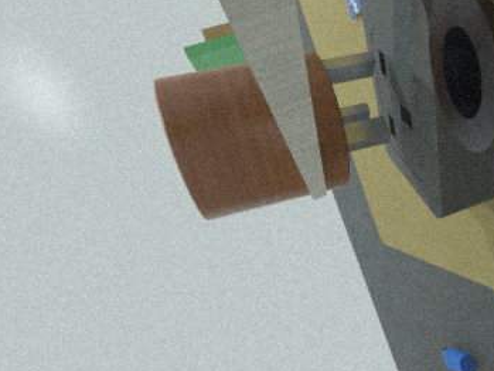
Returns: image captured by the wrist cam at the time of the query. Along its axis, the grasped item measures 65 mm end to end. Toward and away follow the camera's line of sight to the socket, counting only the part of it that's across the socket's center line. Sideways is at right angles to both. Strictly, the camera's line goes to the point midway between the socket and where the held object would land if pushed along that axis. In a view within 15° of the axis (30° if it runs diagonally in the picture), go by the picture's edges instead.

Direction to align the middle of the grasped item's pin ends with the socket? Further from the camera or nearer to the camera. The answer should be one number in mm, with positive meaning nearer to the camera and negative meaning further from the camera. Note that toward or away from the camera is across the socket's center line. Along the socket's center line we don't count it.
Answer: 3
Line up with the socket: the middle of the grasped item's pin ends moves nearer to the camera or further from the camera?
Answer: Nearer
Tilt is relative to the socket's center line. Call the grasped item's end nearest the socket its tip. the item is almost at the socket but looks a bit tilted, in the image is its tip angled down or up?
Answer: its tip is angled down.
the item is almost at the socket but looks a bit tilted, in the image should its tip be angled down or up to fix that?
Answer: its tip should be angled up.
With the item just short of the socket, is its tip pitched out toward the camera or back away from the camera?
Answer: Back away from the camera
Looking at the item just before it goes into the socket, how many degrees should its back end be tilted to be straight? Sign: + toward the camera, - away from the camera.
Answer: -2°
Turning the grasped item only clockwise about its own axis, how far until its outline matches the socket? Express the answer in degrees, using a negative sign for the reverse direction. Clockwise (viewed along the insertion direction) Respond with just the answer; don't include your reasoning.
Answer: -26
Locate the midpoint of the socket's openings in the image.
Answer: (397, 107)
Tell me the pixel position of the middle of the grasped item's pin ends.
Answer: (379, 111)
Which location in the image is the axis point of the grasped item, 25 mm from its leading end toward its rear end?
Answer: (308, 126)
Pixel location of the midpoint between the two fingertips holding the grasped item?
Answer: (293, 136)
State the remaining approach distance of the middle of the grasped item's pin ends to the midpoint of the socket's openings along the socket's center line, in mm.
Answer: 6 mm
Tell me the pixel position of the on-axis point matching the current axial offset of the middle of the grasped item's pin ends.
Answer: (382, 112)
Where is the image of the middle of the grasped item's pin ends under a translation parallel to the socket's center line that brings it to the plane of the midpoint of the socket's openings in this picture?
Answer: (394, 106)
